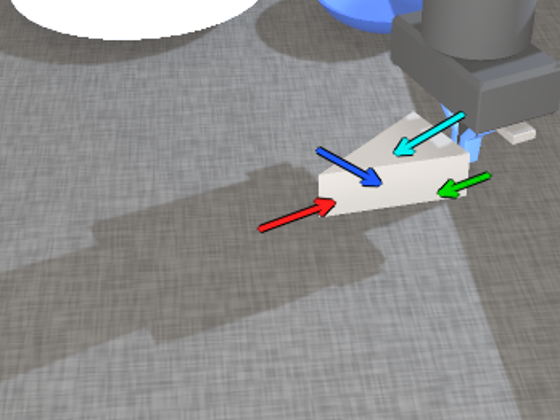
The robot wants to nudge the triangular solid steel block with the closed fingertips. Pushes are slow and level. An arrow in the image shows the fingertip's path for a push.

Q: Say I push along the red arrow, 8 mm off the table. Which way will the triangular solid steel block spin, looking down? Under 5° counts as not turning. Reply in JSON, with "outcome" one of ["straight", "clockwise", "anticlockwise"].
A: {"outcome": "straight"}
